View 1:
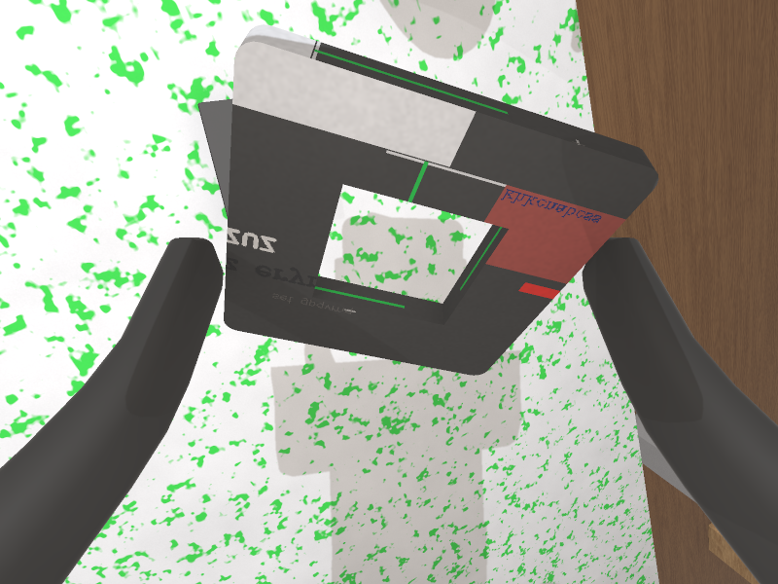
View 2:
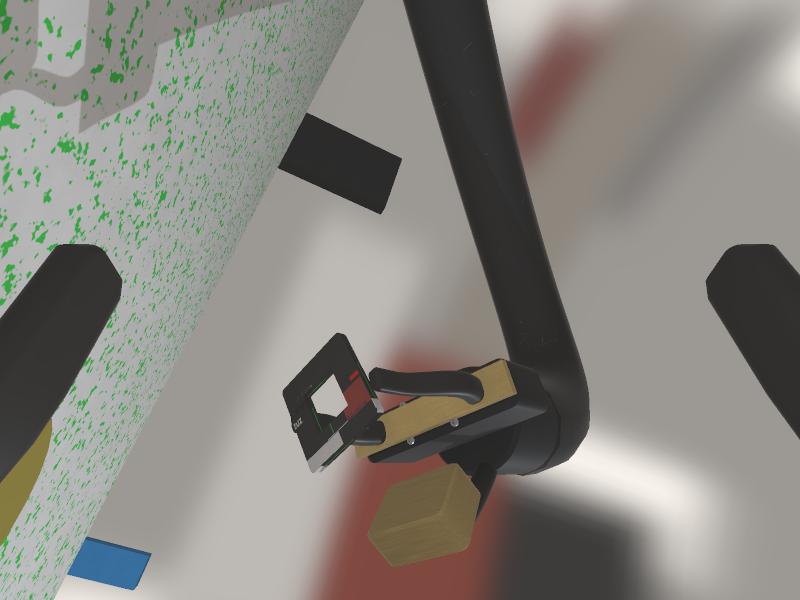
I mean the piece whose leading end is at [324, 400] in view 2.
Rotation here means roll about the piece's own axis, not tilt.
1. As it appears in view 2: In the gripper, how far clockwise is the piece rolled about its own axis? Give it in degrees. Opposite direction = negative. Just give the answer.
-17.0
